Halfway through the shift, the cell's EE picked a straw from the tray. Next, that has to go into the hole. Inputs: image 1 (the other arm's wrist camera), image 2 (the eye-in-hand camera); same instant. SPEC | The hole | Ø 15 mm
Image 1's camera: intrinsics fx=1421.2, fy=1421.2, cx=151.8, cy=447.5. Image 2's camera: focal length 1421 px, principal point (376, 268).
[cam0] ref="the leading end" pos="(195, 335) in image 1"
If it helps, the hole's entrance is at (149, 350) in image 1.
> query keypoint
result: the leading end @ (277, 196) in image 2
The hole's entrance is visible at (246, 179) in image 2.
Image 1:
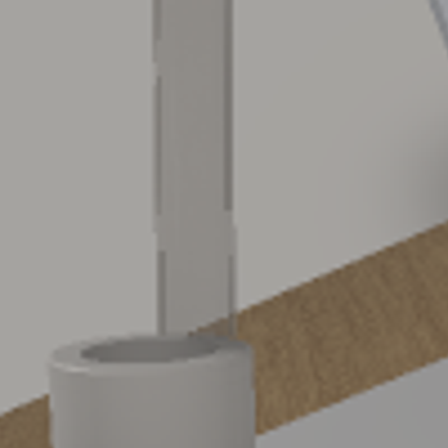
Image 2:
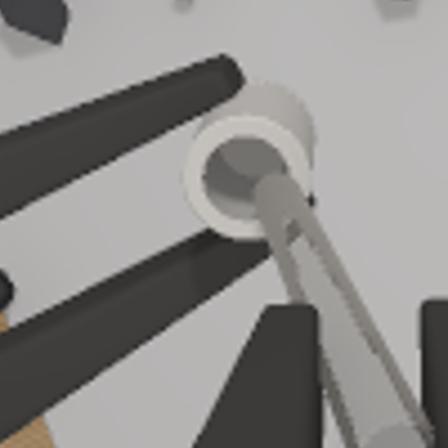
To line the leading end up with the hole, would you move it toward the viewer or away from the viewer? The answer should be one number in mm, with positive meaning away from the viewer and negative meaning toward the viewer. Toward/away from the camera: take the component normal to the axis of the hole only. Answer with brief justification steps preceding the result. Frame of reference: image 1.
Image 1: leading end at (195, 335), hole at (149, 350)
Image 2: leading end at (277, 196), hole at (246, 179)
Let g be the gap along the axis, d the offset away from image 1's camera, and s the offset to the right in image 1
s ≈ 5.1 mm
In image 1 it looks 1.4 mm out along the axis: 0.98 g + 0.18 d = 1.4
In image 2 it looks 1.5 mm out along the axis: 0.26 g - 0.67 d + 0.69 s = 1.5
Solving: g = 0.8 mm, d = 3.3 mm
Answer: -3.3
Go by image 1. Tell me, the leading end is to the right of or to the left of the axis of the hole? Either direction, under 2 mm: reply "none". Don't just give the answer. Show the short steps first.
Leading end at (195, 335), hole at (149, 350)
Gap along the axis ≈ 0.8 mm
Pushed straight in, it lands at (196, 342)
Its miss has a component of 46.7 px to the right
Scale that way ≈ 9.22 px/mm
Offset = 46.7 / 9.22 = 5.1 mm
Answer: Right
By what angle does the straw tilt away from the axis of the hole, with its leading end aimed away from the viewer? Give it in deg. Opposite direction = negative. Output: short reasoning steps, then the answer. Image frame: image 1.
If it were straight, the straw would be seen about 80° from end-on
It's seen about 89° from end-on
Its tail end leans 89 - 80 = 9° away from the viewer, so its leading end points toward the viewer
Answer: -9
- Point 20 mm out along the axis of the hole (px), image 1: (140, 160)
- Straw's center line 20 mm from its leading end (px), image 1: (193, 149)
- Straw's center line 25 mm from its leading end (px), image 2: (293, 231)
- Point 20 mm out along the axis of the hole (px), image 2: (237, 210)
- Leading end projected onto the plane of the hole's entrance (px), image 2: (277, 195)
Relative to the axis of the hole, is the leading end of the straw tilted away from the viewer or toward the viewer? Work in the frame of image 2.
Away
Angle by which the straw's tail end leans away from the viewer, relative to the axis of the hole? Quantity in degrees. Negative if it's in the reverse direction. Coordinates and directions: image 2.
-4
